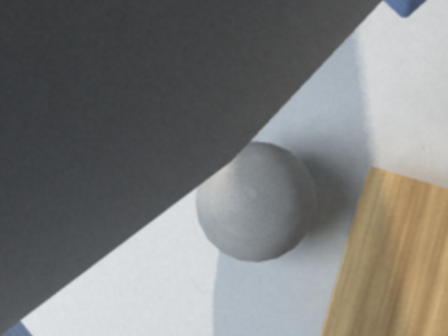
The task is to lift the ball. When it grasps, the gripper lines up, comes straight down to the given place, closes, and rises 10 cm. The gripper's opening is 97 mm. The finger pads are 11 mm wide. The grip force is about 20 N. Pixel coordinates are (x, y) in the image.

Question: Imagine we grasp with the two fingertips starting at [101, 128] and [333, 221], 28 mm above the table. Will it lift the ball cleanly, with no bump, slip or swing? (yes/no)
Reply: yes
